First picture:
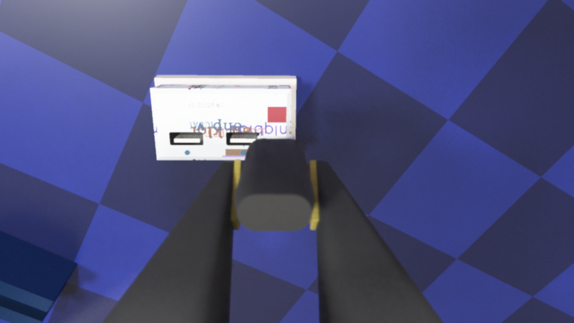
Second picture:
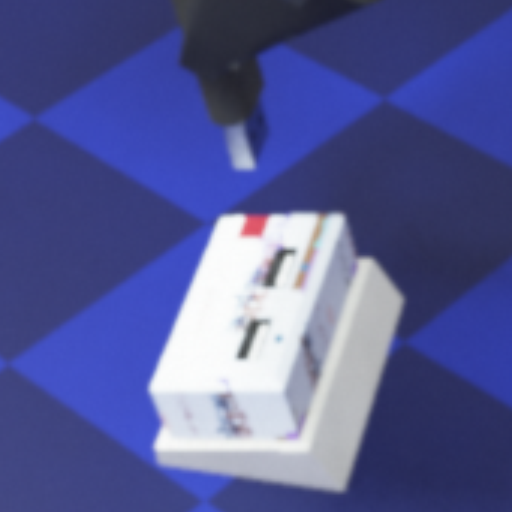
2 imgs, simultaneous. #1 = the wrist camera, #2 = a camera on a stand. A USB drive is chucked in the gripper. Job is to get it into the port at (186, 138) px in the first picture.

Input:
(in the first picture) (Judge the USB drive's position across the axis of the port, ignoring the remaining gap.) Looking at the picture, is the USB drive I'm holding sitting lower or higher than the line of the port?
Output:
higher
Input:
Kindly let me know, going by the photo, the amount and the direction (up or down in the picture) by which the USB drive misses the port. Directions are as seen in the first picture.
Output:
Up, 3.6 mm
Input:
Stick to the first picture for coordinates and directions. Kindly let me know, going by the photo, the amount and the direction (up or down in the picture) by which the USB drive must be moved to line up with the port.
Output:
Down, 3.6 mm
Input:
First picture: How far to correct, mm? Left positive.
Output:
33.9 mm
